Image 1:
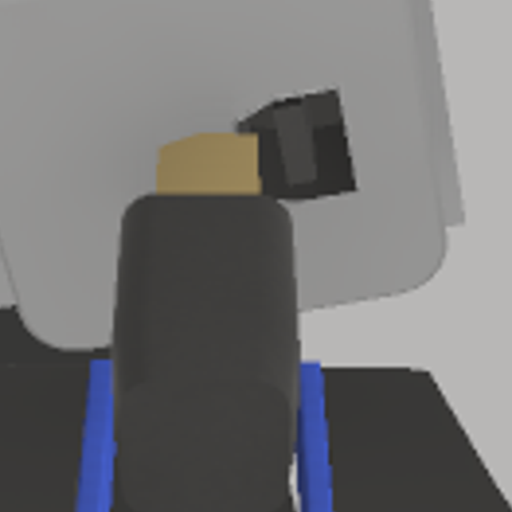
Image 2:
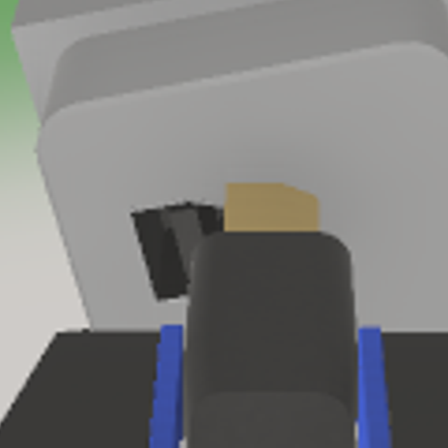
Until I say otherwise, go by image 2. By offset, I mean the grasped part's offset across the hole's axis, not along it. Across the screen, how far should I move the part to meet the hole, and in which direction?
6.4 mm to the left
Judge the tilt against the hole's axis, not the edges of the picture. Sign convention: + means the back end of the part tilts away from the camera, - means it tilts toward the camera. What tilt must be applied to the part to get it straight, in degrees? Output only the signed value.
+2
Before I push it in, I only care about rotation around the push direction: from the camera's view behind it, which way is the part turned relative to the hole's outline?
Clockwise
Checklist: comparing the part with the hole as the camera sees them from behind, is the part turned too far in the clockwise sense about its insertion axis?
Yes
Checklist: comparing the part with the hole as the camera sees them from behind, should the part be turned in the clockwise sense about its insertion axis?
No
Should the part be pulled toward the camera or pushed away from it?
pushed
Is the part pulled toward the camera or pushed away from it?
pulled
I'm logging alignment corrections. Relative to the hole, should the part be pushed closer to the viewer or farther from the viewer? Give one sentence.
It should be pushed farther from the viewer.
